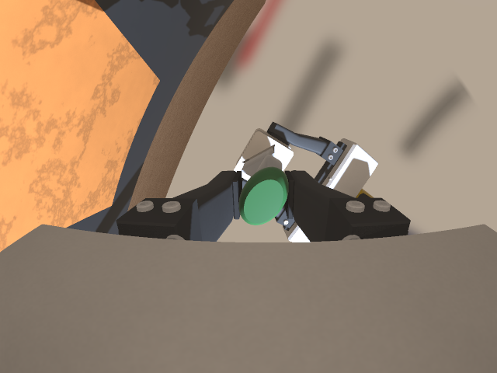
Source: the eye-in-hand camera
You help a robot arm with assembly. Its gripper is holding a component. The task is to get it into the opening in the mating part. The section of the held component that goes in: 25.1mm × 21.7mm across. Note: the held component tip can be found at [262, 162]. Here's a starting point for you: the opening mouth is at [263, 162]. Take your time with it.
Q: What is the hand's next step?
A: It's lined up and straight, so push it straight in.
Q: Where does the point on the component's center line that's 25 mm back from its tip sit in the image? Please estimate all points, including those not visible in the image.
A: [263, 169]
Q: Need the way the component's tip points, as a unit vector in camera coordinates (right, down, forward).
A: [0.06, -0.32, 0.95]
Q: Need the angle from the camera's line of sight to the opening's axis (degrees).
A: 11
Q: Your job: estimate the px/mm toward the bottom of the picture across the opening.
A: 1.2
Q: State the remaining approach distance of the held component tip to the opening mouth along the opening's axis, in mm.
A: Unclear from nearly end-on: about 0 to 8 mm. A side view would settle it.
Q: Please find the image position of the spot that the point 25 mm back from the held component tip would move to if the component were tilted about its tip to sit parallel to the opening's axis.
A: [262, 169]
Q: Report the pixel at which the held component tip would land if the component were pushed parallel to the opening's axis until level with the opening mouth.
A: [262, 162]
